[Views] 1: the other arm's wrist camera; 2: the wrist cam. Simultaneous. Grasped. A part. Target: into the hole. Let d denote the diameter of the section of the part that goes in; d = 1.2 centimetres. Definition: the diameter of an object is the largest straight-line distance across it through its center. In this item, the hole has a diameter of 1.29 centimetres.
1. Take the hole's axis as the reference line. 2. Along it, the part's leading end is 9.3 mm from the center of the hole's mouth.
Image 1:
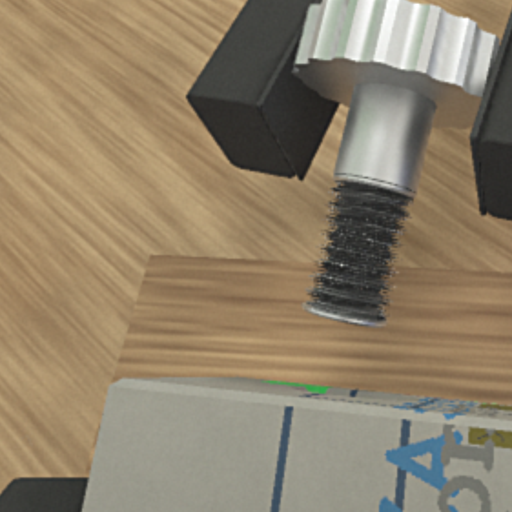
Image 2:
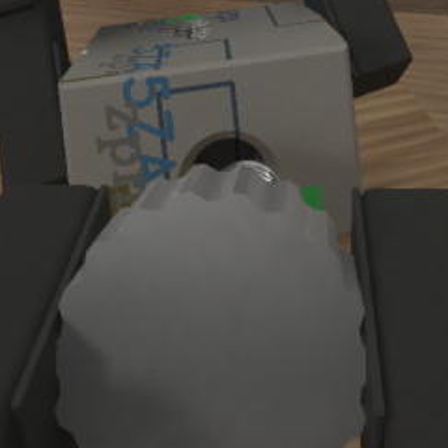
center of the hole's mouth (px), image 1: [356, 393]
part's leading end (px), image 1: [344, 318]
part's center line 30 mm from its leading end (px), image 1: [394, 101]
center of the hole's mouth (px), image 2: [229, 182]
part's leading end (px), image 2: [248, 200]
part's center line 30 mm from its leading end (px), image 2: [222, 308]
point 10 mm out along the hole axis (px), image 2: [232, 212]
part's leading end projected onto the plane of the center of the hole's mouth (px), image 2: [244, 173]
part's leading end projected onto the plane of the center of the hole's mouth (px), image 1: [335, 391]

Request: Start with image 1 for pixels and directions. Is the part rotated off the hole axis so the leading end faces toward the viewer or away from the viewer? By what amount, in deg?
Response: away, 9°

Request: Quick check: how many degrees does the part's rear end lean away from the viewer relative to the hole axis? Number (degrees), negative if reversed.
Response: -9

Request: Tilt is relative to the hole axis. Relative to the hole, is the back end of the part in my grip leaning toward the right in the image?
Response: Yes

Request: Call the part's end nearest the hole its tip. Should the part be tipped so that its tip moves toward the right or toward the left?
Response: Its tip should move toward the right.

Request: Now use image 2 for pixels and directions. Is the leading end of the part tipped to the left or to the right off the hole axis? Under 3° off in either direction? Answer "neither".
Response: right

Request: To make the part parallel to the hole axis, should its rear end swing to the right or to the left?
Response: right
